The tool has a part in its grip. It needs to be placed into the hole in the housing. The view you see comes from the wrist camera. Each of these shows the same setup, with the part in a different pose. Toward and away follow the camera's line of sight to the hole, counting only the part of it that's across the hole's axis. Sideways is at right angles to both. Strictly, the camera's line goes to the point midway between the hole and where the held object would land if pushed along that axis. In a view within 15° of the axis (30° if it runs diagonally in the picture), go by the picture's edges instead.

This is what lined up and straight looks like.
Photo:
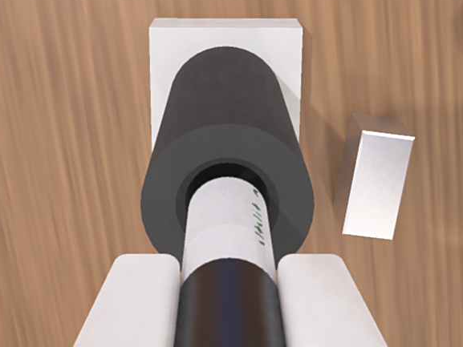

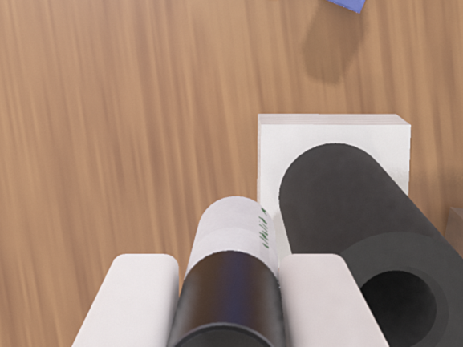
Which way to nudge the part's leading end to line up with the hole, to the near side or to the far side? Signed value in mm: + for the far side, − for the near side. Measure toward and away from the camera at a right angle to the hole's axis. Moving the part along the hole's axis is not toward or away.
+24.9

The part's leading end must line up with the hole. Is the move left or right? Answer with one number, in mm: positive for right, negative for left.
+23.6

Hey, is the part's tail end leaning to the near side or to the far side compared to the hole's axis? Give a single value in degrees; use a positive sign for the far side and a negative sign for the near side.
-4

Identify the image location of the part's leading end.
(236, 233)

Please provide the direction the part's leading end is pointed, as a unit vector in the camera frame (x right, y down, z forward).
[0.05, -0.06, 1.00]

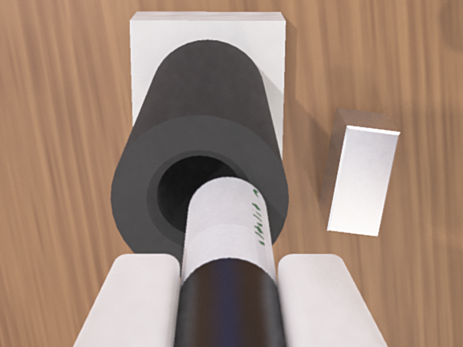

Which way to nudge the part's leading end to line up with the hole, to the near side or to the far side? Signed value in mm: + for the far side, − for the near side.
-2.3

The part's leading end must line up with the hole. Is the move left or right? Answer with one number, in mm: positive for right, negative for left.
-5.1

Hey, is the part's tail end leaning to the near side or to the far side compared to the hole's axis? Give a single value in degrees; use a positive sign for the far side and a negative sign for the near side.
0

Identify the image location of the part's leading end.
(227, 212)

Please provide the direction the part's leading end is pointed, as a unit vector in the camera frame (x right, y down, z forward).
[0.00, -0.23, 0.97]

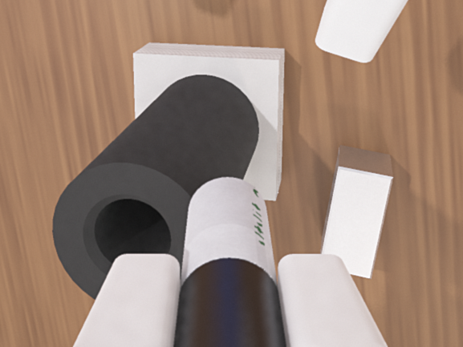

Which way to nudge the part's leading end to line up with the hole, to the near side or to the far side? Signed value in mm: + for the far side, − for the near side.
+17.5

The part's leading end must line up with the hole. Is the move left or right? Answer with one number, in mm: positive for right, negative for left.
-13.8

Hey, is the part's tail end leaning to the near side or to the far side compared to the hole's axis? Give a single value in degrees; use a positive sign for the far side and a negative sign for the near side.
-5

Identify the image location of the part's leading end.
(227, 212)

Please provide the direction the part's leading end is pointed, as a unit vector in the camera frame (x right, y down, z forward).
[0.00, -0.23, 0.97]
